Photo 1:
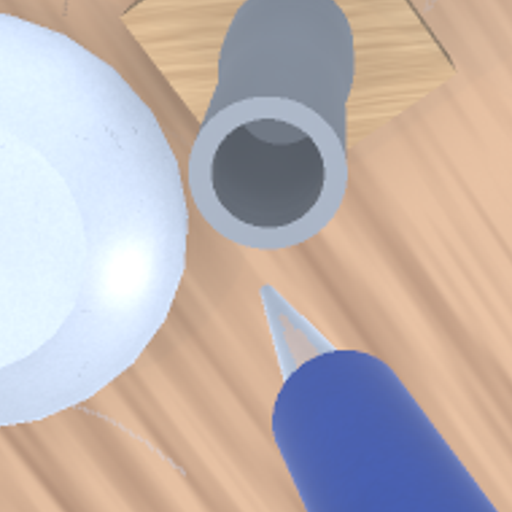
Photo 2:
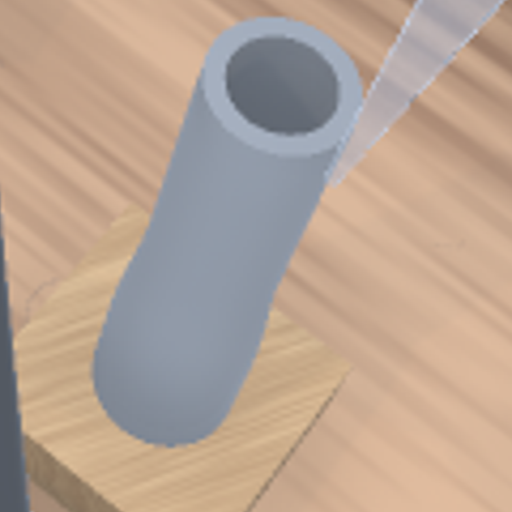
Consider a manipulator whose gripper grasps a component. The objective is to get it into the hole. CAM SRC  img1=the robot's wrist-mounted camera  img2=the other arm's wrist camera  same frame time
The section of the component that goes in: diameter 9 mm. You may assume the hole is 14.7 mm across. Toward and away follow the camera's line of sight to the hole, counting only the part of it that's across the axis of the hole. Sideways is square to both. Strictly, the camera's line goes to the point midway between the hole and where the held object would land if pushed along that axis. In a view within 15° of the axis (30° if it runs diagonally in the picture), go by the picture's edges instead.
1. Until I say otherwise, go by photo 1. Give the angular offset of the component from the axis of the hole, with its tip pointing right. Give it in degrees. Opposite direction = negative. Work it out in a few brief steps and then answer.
Tip at (266, 291)
50 mm back along its center line: (344, 423)
If it were straight, that would be at (244, 455)
The difference has a component of 94.4 px right
At about 10.02 px/mm, that's 94.4 / 10.02 = 9.4 mm
Its rear end leans asin(9.4 / 50) = 11° that way, so its tip points left
Final answer: -11

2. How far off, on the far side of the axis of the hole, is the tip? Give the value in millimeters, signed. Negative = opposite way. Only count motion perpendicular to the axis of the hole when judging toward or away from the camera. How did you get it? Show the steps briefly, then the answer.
Photo 1: tip at (266, 291), hole at (268, 173)
Photo 2: tip at (330, 179), hole at (282, 84)
Let g be the gap along the axis, d the offset away from photo 1's camera, and s the offset to the right in photo 1
s ≈ 2.2 mm
In photo 1 it looks 15.2 mm out along the axis: 0.26 g + 0.97 d - 0.02 s = 15.2
In photo 2 it looks -8.5 mm out along the axis: 0.55 g - 0.72 d + 0.43 s = -8.5
Solving: g = 2.5 mm, d = 15.0 mm
Final answer: 15.0

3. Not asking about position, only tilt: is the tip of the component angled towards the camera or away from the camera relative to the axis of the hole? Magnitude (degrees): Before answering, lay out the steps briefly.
Tip at (266, 291)
50 mm back along its center line: (344, 423)
If it were straight, that would be at (244, 455)
The difference has a component of 40.3 px towards the camera
At about 9.32 px/mm, that's 40.3 / 9.32 = 4.3 mm
Its rear end leans asin(4.3 / 50) = 5° that way, so its tip points away from the camera
Final answer: away, 5°
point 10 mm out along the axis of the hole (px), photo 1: (264, 194)
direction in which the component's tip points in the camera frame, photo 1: [-0.27, -0.17, 0.95]
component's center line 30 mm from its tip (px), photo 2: (434, 32)
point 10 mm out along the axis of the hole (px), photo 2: (298, 44)
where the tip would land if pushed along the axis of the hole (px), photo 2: (325, 189)
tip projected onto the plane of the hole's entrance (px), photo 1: (267, 284)

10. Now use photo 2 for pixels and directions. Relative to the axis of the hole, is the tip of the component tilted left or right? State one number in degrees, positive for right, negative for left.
-6

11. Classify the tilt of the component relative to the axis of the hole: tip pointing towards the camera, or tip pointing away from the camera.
towards

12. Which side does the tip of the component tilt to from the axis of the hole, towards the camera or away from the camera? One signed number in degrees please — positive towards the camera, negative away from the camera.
10
